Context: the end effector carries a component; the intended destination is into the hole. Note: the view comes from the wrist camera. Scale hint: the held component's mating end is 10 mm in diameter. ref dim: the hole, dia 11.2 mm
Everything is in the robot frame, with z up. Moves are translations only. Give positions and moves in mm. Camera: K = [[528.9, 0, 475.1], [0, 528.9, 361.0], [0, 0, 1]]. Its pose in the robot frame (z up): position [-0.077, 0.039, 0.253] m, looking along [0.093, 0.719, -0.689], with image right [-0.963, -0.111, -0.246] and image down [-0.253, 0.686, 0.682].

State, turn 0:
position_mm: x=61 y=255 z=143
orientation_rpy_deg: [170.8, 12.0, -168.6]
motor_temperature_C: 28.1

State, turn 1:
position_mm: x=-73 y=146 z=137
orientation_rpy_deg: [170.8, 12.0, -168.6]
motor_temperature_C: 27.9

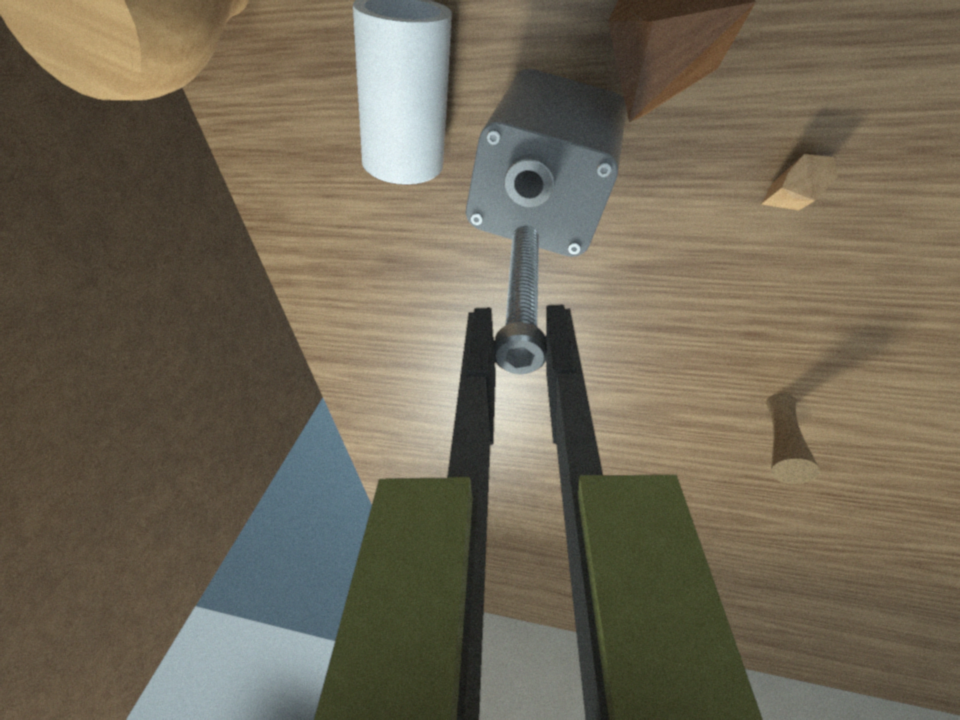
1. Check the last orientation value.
[170.8, 12.0, -168.6]
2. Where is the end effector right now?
x=-73 y=146 z=137
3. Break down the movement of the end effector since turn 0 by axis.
x=-134 y=-109 z=-6
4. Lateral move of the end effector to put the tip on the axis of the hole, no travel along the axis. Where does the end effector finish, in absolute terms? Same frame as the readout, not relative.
x=-69 y=132 z=137
